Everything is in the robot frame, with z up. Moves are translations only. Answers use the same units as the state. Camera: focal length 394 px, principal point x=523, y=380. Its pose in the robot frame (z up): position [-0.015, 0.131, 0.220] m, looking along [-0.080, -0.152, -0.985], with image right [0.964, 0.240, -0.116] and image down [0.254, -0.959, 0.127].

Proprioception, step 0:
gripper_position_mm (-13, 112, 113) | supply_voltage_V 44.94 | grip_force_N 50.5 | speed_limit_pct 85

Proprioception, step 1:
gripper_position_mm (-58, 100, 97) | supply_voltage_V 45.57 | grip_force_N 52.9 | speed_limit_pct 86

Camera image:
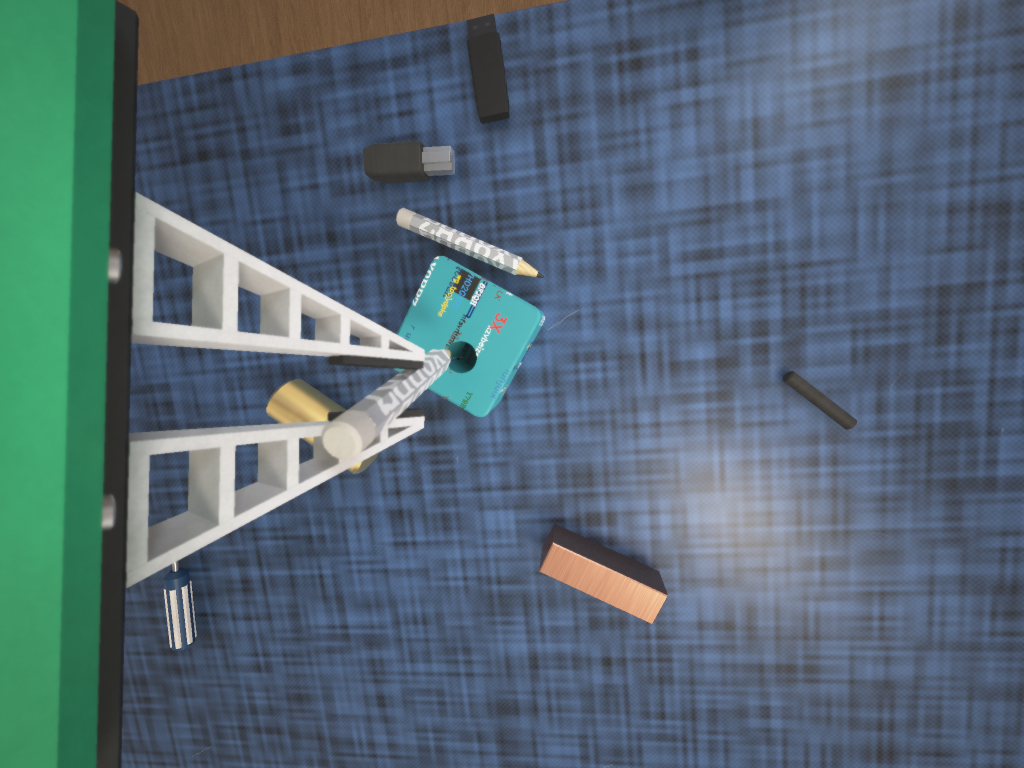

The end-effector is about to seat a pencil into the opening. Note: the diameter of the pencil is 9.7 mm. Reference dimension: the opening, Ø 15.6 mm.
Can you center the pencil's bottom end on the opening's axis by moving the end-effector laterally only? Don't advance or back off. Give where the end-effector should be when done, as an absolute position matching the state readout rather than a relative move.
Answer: (-58, 96, 97)
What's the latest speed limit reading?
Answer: 86%
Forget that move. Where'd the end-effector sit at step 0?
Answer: (-13, 112, 113)
